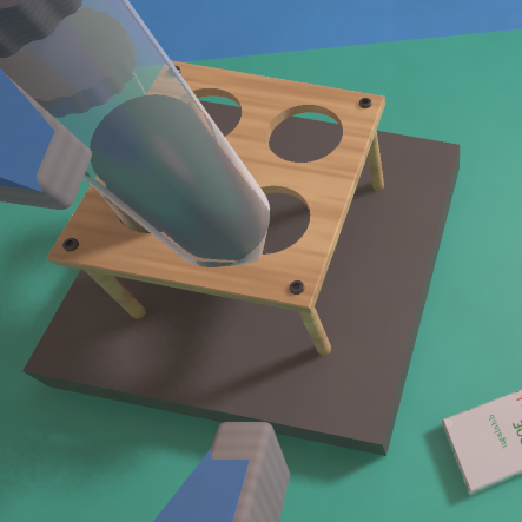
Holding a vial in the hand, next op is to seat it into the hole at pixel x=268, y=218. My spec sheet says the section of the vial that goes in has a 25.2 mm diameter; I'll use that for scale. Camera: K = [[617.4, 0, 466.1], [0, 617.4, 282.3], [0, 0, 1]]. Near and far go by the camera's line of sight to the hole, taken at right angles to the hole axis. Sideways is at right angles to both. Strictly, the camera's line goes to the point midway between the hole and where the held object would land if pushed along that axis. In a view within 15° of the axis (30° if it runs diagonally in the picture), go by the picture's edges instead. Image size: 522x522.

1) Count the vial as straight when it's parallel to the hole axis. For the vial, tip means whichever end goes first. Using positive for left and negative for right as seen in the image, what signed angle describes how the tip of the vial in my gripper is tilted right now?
-7°
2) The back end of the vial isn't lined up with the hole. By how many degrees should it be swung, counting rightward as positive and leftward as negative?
+7°
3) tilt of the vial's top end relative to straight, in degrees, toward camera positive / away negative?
+7°
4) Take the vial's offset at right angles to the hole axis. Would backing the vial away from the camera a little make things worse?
No
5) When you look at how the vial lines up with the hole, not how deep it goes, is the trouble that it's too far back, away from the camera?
No
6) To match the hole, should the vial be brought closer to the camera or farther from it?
Farther
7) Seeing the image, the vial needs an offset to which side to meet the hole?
The right
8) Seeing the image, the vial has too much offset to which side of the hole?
The left
